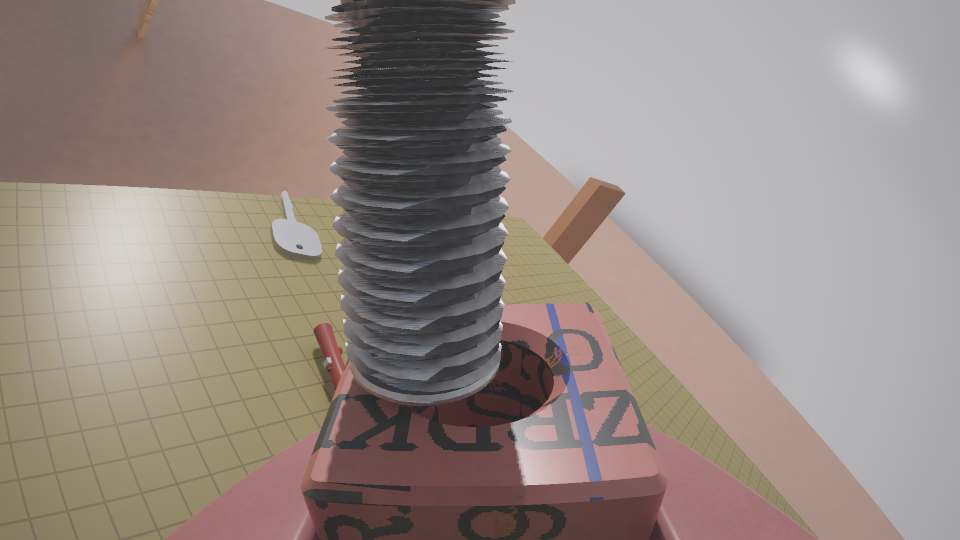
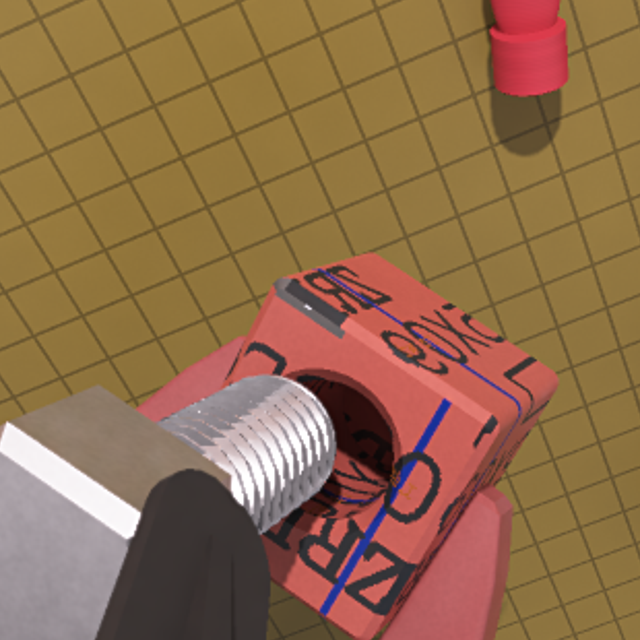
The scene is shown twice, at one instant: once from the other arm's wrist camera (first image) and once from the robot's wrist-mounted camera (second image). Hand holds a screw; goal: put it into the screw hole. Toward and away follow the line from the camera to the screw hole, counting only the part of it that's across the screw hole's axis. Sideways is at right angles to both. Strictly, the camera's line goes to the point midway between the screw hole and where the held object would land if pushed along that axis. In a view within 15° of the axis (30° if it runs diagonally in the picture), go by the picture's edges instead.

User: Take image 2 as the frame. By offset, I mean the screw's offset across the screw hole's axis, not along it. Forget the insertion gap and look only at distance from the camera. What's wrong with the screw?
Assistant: Too far from the camera.

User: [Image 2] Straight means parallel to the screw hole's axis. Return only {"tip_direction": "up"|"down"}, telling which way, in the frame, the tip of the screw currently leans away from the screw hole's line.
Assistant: {"tip_direction": "up"}

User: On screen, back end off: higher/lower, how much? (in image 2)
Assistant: Lower, 2°

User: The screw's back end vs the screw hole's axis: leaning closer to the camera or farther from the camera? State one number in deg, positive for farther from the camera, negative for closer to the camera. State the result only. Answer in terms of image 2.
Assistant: -1
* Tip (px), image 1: (424,362)
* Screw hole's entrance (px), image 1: (476,365)
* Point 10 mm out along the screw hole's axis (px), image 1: (474,298)
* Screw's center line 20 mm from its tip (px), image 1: (420,212)
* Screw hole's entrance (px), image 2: (321,453)
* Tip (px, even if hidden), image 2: (275,439)
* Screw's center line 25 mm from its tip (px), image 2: (197,487)
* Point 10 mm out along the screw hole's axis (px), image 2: (292,470)
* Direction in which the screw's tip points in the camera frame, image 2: [0.33, -0.30, 0.90]
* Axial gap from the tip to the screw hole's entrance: 2 mm
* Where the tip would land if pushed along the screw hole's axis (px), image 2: (280,436)
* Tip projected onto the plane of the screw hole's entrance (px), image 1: (425,372)

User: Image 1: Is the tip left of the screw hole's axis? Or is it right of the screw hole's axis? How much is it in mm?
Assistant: 7 mm left
